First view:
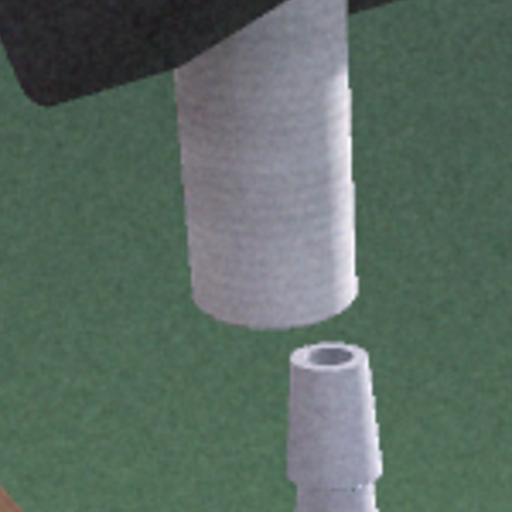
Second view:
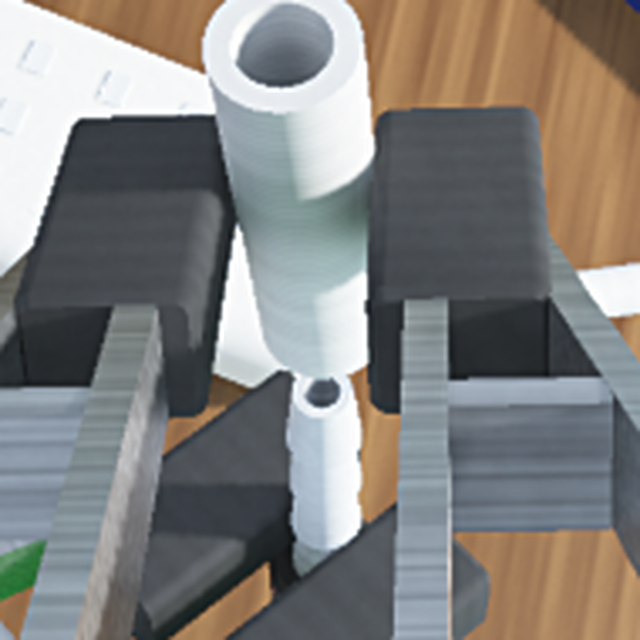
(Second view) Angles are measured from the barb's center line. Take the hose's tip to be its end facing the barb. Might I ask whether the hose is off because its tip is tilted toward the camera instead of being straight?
No
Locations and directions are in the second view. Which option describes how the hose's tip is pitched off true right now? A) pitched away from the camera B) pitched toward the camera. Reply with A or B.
A
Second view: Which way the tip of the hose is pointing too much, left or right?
It points too much to the right.
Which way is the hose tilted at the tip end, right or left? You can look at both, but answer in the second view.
Right
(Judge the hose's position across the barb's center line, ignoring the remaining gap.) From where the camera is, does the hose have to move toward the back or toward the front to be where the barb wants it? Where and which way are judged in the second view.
front
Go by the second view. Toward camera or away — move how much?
3.6 mm toward the camera.
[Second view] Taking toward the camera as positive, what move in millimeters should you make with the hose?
3.6 mm
